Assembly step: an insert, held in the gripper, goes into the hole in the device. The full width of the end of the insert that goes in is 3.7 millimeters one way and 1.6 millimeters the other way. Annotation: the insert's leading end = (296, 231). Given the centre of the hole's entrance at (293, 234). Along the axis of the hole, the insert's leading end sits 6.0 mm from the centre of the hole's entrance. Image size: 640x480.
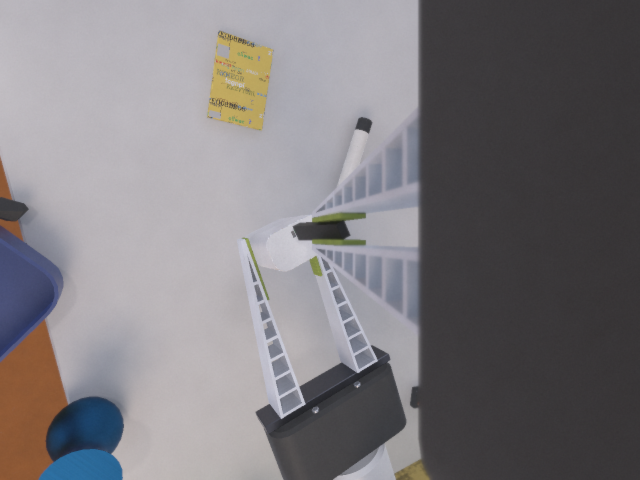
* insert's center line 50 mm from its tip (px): (337, 230)
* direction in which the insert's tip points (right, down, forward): [-0.42, -0.01, 0.91]
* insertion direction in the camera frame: [-0.42, 0.00, 0.91]
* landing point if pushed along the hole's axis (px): (292, 231)
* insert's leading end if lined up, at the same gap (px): (297, 234)

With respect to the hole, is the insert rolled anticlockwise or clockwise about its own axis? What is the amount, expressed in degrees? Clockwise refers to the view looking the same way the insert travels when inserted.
Unclear from this view: somewhere between 9.0° clockwise and 29.0° anticlockwise. I'd look again from closer, or from another side.

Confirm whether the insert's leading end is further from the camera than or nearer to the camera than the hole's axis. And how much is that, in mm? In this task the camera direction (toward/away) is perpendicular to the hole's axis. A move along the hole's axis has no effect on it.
nearer, 1 mm

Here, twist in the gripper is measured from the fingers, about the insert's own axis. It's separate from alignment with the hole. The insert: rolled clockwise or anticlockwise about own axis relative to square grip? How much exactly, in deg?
Hard to tell from this view: somewhere between 1.0° clockwise and 37.0° anticlockwise. A closer look or another angle would help.
